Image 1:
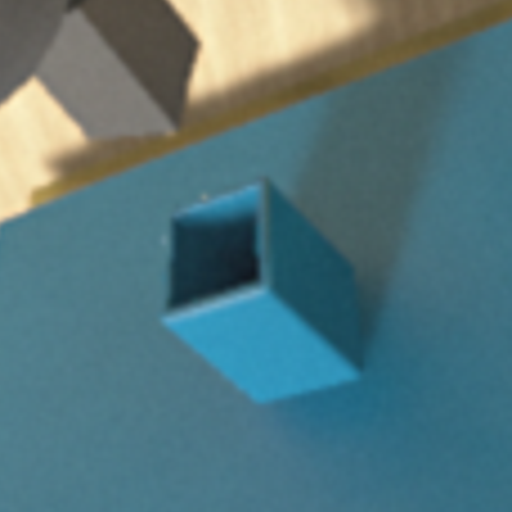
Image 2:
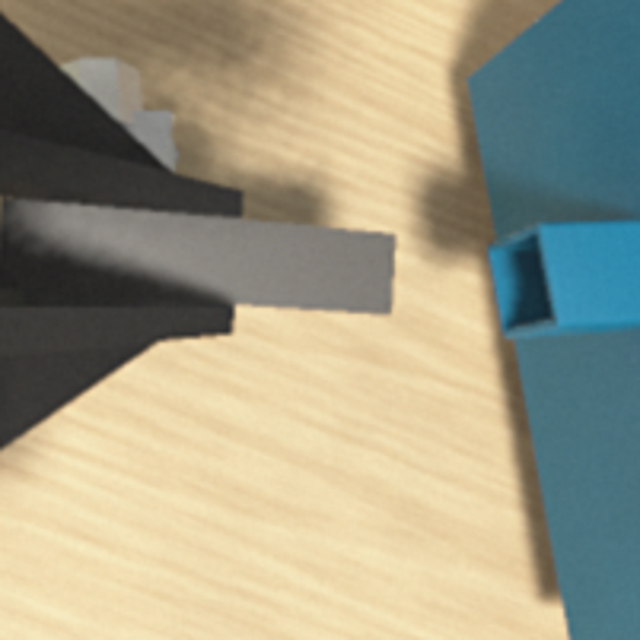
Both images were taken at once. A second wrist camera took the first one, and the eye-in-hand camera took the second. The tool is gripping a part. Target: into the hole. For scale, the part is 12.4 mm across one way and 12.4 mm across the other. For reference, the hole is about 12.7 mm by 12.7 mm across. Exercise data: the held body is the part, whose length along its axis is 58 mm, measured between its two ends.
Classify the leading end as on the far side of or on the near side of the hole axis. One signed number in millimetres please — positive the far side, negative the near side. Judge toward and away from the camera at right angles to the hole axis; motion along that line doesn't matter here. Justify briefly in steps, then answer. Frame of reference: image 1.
Image 1: leading end at [147, 93], hole at [213, 246]
Image 2: leading end at [379, 273], hole at [519, 282]
Let g be the gap along the axis, d the offset away from image 1's camera, and s the offset downward in image 1
s ≈ -7.8 mm
In image 1 it looks 16.4 mm out along the axis: 0.73 g + 0.68 d + 0.02 s = 16.4
In image 2 it looks -2.6 mm across the axis (down is positive): 0.74 d + 0.68 s = -2.6
Solving: g = 19.3 mm, d = 3.7 mm
Answer: +3.7
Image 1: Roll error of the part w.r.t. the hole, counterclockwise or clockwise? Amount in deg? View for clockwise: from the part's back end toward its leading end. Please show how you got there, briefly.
Across its leading end, its midline runs from [135, 134] to [159, 54]
Matched to the hole, that would run from [144, 132] to [150, 56]
So it's rolled about 13° clockwise
Answer: Clockwise, 13°
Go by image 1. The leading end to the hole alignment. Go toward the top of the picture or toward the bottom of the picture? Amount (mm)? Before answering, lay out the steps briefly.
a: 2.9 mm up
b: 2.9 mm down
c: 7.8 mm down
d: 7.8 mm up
Leading end at [147, 93], hole at [213, 246]
Gap along the axis ≈ 19.3 mm
Pushed straight in, it lands at [239, 182]
Its miss has a component of 64.4 px toward the top of the picture
Scale that way ≈ 8.26 px/mm
Offset = 64.4 / 8.26 = 7.8 mm
Answer: c
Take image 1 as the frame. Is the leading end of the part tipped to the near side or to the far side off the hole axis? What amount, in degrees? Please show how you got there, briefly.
If it were straight, the part would be seen about 54° from end-on
It's seen about 50° from end-on
Its back end leans 54 - 50 = 4° to the near side, so its leading end points to the far side
Answer: Far side, 4°
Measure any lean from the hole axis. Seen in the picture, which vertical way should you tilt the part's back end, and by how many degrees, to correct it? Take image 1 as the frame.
Down, 5°
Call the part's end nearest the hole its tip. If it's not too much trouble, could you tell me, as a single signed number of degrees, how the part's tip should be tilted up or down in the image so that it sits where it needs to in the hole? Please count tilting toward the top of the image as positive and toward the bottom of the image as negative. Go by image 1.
+5°
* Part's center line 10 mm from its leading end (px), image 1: [103, 39]
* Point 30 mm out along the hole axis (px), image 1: [57, 103]
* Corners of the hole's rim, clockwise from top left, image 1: [172, 216], [257, 185], [258, 280], [168, 309]
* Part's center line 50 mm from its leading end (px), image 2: [56, 248]
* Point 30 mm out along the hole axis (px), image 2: [334, 292]
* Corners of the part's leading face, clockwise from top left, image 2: [367, 237], [396, 236], [392, 312], [363, 306]
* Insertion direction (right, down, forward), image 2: [0.97, -0.02, 0.23]
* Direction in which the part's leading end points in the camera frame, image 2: [0.98, 0.09, 0.20]
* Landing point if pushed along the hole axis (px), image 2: [488, 268]
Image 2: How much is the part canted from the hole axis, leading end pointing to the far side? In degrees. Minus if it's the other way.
-1
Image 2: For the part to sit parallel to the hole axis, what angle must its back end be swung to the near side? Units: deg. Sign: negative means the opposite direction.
+1
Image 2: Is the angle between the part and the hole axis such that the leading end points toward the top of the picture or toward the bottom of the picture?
Down
